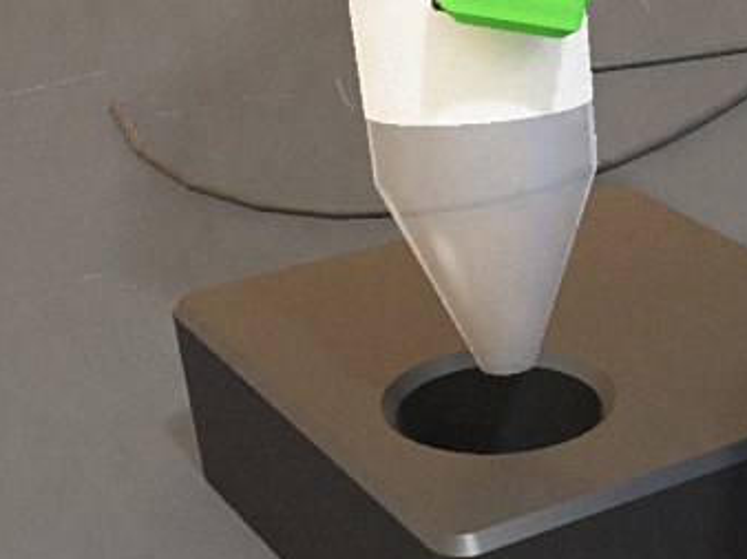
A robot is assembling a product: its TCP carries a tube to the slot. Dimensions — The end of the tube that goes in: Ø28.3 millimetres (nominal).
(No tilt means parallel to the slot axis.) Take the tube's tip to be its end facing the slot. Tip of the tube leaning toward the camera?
Yes
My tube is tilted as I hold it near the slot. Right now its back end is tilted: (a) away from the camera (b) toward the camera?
a
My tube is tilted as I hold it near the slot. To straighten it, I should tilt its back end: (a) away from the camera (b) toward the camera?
b
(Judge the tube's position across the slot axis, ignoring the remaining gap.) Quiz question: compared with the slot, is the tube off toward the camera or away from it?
Toward it
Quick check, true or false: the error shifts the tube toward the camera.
True
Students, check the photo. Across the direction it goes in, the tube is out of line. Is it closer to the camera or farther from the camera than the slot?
Closer
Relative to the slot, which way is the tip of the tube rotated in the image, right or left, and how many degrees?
Right, 2 degrees
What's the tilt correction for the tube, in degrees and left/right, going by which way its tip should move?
2° left
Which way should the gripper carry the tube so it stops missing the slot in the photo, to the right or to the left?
It should carry it to the left.
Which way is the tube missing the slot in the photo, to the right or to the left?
It's missing it to the right.
